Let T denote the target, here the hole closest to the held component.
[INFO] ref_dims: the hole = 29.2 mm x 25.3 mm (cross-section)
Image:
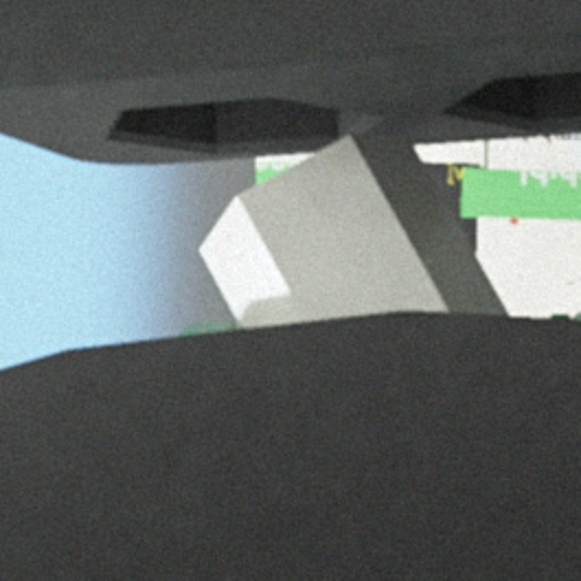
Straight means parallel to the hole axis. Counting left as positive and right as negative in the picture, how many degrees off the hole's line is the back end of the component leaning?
-26°

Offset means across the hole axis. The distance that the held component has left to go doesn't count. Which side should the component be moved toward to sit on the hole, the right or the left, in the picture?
left

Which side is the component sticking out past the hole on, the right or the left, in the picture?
right

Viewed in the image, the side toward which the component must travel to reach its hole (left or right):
Left

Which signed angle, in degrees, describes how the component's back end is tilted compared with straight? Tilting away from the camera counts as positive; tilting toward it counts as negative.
-9°
